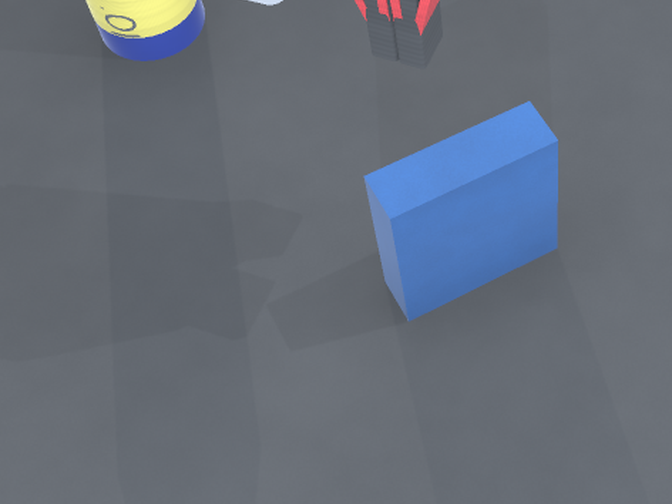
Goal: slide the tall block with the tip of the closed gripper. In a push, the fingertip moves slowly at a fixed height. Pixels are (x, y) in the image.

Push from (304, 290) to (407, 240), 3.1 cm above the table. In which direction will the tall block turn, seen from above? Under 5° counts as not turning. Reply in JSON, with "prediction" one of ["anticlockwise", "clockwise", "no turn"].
{"prediction": "no turn"}
